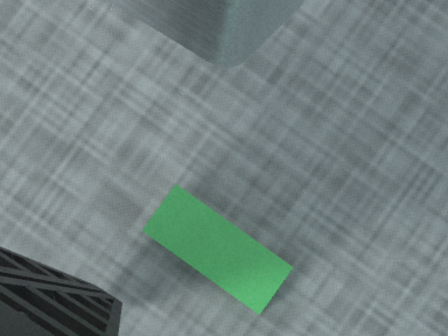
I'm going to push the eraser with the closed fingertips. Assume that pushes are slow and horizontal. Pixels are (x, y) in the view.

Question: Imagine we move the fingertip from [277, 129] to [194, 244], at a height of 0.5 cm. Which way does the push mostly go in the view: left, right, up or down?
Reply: down

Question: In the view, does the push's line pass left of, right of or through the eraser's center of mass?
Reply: Left of it

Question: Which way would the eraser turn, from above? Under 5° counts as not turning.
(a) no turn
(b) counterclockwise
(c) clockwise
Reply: b
